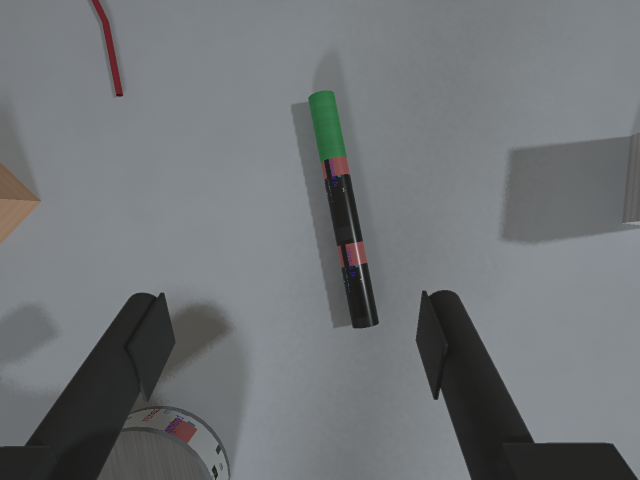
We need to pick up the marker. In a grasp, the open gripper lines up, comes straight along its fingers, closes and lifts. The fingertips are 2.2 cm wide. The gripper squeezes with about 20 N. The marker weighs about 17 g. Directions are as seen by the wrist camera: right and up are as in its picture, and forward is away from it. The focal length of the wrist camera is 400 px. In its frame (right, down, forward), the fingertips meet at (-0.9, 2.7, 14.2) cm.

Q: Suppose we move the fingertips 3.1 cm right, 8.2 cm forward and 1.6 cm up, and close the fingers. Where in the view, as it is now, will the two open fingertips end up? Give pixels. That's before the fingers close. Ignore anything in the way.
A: (280, 261) and (438, 260)

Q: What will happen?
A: The fingers miss it, and close on air.

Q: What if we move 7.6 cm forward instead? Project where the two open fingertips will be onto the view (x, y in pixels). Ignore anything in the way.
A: (222, 290) and (384, 289)

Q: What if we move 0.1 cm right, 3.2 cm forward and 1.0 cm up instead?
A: (199, 281) and (402, 279)

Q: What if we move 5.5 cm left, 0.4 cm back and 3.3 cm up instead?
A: (6, 225) and (260, 223)

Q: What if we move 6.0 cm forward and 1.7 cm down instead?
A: (214, 328) and (389, 327)
